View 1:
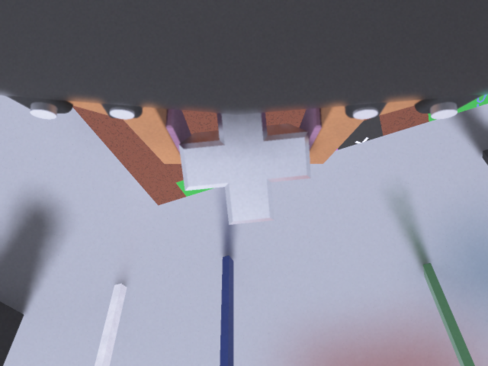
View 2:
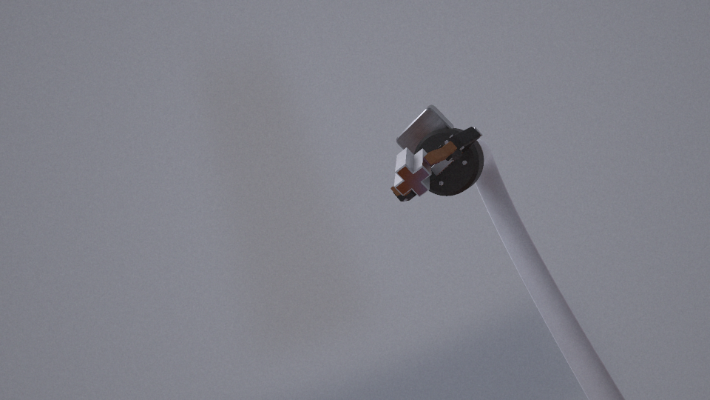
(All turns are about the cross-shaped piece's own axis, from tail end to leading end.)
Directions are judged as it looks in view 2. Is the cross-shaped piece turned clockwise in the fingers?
Yes
